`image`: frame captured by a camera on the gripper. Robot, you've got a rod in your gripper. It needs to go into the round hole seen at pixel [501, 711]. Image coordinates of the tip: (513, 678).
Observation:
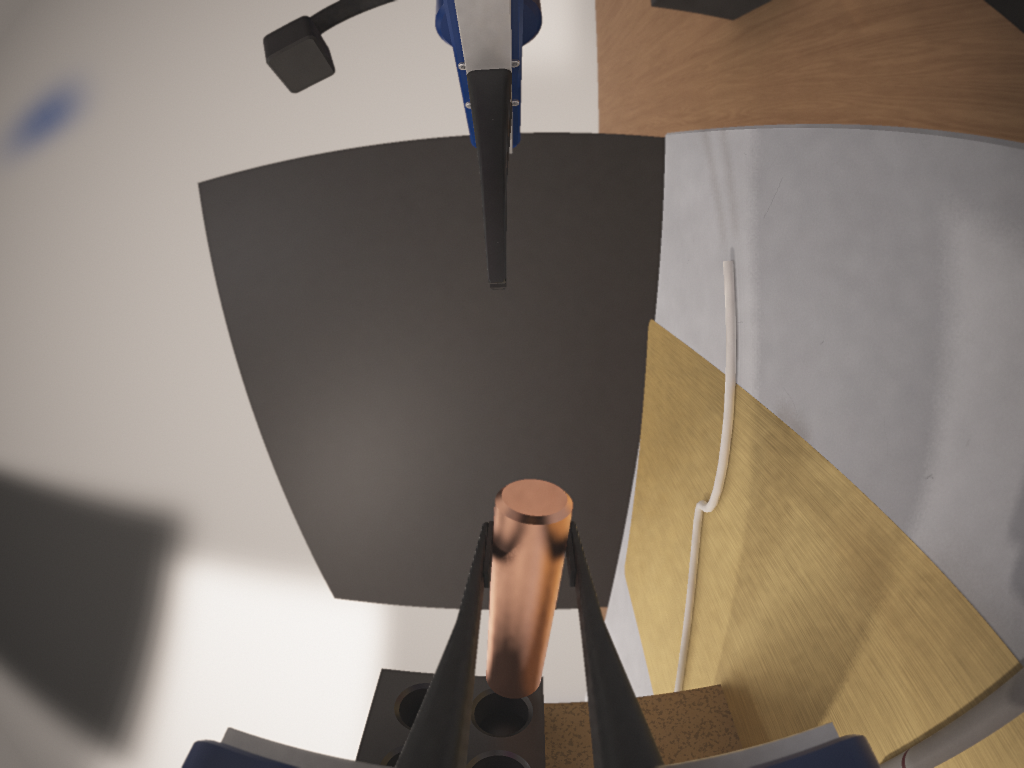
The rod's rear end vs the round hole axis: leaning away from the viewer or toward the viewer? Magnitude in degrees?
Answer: toward, 0.7°

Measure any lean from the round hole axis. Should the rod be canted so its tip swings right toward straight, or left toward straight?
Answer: Right

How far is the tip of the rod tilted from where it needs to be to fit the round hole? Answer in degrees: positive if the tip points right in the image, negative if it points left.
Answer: -5.2°

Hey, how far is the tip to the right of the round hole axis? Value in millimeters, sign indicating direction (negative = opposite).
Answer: 6.6

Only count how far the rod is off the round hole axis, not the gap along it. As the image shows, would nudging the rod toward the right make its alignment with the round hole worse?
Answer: Yes

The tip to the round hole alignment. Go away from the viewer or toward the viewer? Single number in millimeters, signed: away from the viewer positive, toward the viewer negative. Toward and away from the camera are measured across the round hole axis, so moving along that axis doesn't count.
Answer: -10.8

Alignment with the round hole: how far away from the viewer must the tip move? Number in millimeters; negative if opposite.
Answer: -10.8

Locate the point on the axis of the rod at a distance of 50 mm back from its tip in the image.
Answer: (521, 611)

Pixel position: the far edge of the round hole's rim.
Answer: (499, 690)

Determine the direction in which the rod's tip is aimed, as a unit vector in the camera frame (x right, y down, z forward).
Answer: [-0.06, 0.94, 0.33]

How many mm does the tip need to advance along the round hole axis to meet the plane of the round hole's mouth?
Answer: 12.8 mm

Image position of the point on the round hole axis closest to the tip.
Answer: (500, 698)

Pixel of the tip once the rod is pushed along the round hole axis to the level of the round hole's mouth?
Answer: (513, 692)
